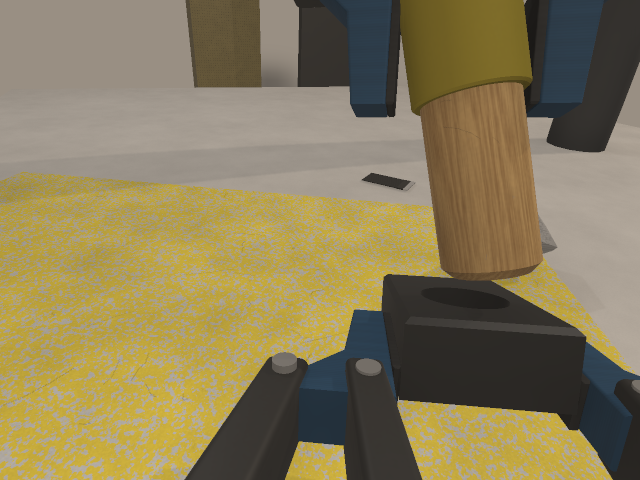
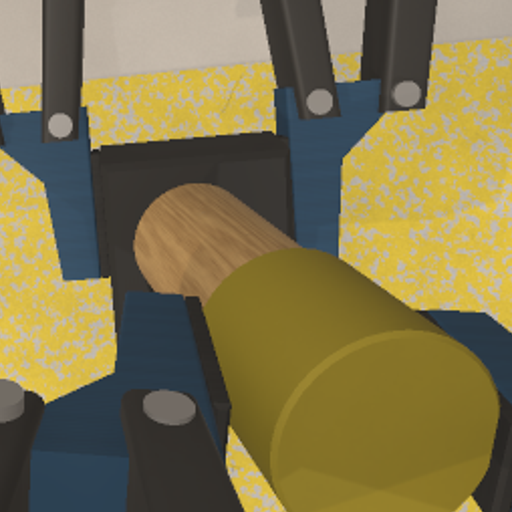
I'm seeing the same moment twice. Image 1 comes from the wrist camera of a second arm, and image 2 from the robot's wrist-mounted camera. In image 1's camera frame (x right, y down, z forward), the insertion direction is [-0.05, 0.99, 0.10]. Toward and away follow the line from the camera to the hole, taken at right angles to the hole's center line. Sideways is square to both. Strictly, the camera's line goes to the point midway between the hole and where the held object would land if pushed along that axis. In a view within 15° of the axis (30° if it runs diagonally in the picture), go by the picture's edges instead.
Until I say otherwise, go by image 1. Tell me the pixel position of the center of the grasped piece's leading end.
(490, 272)

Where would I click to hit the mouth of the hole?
(463, 297)

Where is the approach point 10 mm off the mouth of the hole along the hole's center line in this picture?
(467, 256)

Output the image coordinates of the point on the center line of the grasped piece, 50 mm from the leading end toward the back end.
(460, 34)

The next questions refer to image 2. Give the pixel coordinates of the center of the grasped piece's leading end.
(189, 237)

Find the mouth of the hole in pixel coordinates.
(200, 268)

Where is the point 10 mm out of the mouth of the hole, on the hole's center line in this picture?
(208, 290)

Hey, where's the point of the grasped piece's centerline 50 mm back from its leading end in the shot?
(340, 393)

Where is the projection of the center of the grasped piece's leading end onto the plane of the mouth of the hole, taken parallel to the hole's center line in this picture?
(183, 222)

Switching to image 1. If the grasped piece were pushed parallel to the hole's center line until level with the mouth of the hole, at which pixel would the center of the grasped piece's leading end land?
(487, 308)

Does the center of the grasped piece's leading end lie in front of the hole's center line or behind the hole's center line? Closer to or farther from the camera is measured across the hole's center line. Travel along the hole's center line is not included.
in front

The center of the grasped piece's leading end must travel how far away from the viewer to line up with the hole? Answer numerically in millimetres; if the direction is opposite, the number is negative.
7.8

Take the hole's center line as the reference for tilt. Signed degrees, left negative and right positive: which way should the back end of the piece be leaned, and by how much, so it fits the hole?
+11°

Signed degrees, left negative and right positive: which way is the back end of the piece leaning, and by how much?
-11°
